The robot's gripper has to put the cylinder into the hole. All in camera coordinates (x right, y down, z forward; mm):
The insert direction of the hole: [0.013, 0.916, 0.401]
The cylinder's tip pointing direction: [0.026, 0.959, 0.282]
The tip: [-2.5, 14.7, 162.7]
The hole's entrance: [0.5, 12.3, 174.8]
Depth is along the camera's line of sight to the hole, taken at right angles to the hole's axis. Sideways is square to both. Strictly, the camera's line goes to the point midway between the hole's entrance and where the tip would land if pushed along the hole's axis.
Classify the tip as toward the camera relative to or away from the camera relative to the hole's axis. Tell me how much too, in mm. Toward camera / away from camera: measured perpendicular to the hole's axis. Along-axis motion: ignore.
toward, 12 mm

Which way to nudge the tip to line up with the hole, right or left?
right

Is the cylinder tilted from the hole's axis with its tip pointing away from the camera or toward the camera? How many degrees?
toward, 7°

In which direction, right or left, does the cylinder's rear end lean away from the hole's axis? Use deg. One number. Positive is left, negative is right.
1
